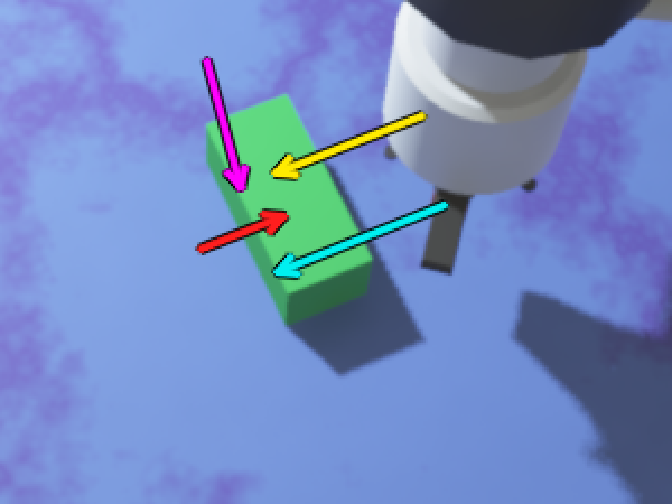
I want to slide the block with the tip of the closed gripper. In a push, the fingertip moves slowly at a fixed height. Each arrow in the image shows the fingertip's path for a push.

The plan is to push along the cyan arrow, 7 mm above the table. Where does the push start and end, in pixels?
From (444, 205) to (277, 272)

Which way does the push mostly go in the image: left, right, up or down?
left

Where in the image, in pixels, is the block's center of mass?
(286, 209)

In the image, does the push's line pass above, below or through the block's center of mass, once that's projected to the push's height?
Below it

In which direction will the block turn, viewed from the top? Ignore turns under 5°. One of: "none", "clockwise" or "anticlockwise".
clockwise
